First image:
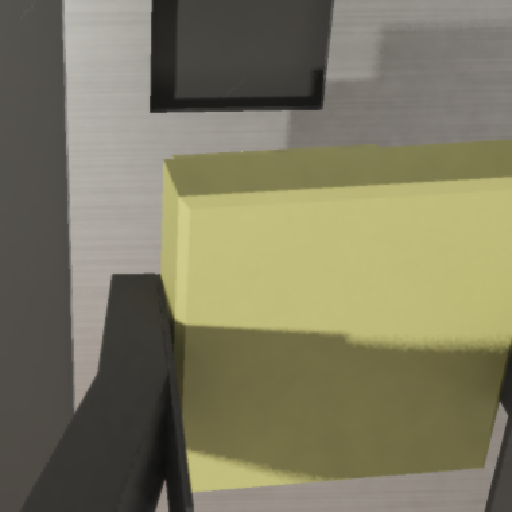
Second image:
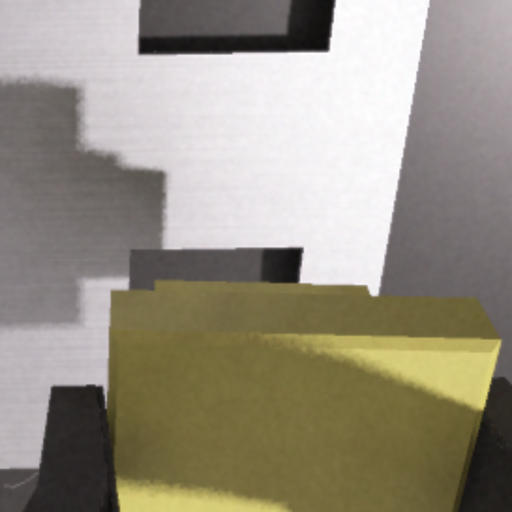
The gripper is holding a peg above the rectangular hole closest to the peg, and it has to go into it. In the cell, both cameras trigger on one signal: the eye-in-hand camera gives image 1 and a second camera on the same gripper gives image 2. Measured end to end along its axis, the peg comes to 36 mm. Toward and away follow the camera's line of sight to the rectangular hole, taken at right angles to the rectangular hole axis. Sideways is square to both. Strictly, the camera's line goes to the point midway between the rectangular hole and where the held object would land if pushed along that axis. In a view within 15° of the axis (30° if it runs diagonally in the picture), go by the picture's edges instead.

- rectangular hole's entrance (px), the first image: [239, 56]
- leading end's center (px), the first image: [270, 209]
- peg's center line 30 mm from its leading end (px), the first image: [333, 322]
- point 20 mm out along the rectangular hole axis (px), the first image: [257, 101]
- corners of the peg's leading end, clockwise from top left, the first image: [172, 155], [376, 143], [360, 259], [169, 272]
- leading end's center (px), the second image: [253, 341]
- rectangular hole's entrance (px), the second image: [212, 299]
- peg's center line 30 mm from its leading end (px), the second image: [276, 464]
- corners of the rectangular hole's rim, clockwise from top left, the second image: [130, 249], [304, 246], [291, 347], [126, 350]
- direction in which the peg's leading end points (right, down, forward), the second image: [0.08, -0.55, 0.83]
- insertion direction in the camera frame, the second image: [-0.01, -0.54, 0.84]
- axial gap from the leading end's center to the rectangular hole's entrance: 35 mm
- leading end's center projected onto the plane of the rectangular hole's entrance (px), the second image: [215, 243]
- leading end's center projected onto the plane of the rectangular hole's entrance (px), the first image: [238, 116]
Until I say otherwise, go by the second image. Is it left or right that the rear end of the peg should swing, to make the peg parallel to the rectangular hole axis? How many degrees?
right, 5°
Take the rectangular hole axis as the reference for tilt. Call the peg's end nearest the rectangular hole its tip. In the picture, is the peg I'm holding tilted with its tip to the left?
No
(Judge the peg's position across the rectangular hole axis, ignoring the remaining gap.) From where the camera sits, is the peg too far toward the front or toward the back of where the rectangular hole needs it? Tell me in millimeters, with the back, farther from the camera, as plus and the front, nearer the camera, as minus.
-10 mm
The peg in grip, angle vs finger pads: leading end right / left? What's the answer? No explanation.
right
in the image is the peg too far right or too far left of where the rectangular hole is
too far right
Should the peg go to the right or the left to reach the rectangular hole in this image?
The left
